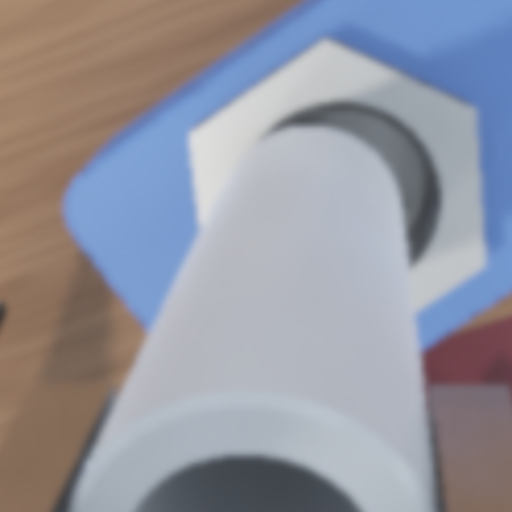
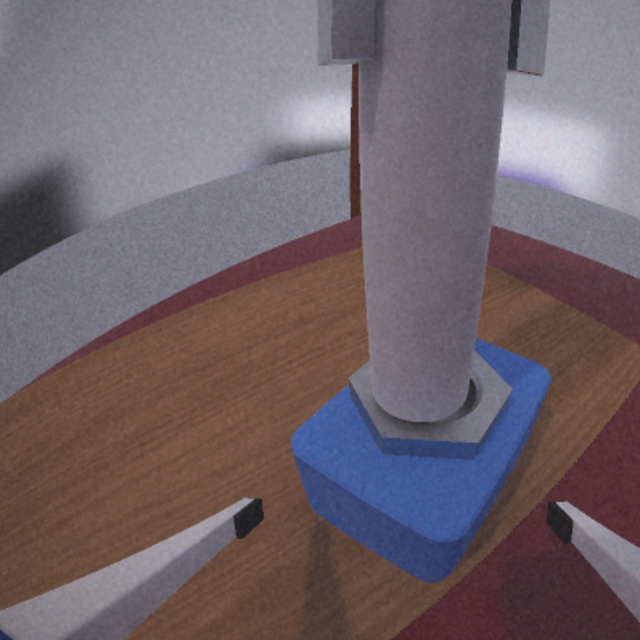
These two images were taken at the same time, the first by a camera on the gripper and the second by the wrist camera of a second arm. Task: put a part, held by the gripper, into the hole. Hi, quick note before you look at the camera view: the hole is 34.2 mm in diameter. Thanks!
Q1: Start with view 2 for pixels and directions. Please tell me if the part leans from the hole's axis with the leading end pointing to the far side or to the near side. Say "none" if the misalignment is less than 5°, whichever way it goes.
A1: none
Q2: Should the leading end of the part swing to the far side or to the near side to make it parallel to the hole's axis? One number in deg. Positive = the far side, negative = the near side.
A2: -1
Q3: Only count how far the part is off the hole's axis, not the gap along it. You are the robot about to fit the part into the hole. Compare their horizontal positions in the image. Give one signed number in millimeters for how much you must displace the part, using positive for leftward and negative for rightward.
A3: -4.0 mm
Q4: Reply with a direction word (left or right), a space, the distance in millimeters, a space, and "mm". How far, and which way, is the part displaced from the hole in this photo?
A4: left 4.0 mm
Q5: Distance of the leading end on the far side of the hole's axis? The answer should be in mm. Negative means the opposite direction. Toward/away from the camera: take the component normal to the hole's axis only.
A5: -4.4
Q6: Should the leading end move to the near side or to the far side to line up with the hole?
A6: Far side
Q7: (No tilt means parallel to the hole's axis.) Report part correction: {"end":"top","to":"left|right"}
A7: {"end":"top","to":"right"}
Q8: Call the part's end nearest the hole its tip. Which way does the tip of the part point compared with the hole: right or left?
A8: Right
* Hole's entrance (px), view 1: (339, 201)
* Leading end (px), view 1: (310, 215)
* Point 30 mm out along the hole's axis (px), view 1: (343, 242)
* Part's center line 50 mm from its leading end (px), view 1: (296, 296)
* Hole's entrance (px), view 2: (431, 383)
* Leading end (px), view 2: (420, 385)
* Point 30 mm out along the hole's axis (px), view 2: (439, 314)
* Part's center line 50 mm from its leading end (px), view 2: (425, 254)
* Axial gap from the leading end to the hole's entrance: 2.5 mm
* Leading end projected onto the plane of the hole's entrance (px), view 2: (419, 391)
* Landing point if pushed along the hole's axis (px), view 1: (310, 212)
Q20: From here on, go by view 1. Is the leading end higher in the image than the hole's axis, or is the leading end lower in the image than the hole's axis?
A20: Lower
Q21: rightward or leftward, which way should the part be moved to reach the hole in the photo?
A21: rightward
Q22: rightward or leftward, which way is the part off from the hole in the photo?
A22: leftward
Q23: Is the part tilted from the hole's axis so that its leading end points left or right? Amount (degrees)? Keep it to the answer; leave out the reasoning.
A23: Right, 2°
